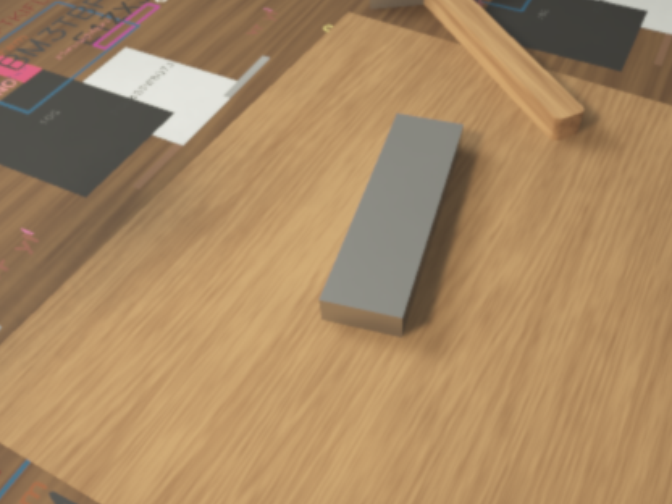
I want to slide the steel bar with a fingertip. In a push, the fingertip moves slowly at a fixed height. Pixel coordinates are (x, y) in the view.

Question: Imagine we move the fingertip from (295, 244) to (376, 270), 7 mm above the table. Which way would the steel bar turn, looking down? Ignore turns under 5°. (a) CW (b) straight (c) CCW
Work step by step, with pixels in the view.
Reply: In the view, it goes mostly right.
The center of mass is at (399, 213).
The push's line passes below the center of mass.
Pushing right, below the center of mass, turns it counterclockwise.
Answer: c
